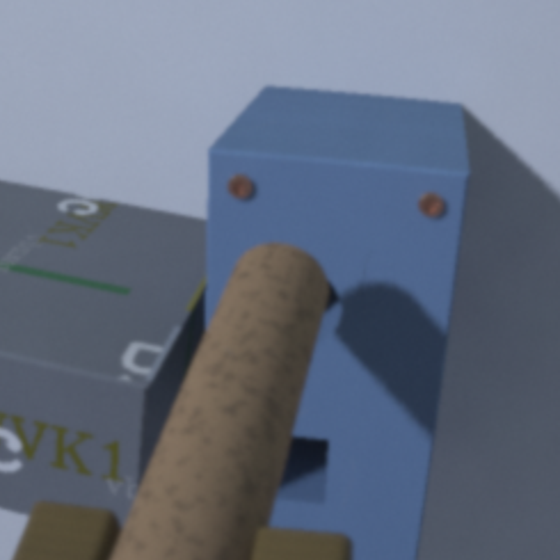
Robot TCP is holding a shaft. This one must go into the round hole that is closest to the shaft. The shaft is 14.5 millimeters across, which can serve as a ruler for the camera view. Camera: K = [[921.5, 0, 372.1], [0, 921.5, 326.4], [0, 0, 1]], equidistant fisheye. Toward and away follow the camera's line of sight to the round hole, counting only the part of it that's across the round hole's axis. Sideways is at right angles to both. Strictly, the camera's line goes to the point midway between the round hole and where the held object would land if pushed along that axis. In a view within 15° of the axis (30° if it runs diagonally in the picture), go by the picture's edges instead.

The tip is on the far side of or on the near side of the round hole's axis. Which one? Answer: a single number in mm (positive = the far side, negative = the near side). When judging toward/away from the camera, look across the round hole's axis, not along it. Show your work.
Tip at [280, 286], round hole at [294, 308]
Gap along the axis ≈ 15.8 mm
Pushed straight in, it lands at [295, 247]
Its miss has a component of 57.7 px to the near side
Scale that way ≈ 5.54 px/mm
Offset = 57.7 / 5.54 = 10.4 mm
Answer: -10.4
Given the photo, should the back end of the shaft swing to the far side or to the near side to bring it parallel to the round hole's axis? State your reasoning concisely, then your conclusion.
If it were straight, the shaft would be seen about 25° from end-on
It's seen about 33° from end-on
Its back end leans 33 - 25 = 8° to the far side, so its tip points to the near side
Answer: near side
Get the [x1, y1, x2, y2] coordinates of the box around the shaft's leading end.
[232, 242, 328, 327]
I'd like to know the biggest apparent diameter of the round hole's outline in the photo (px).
93 px
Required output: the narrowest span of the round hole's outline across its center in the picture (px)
83 px
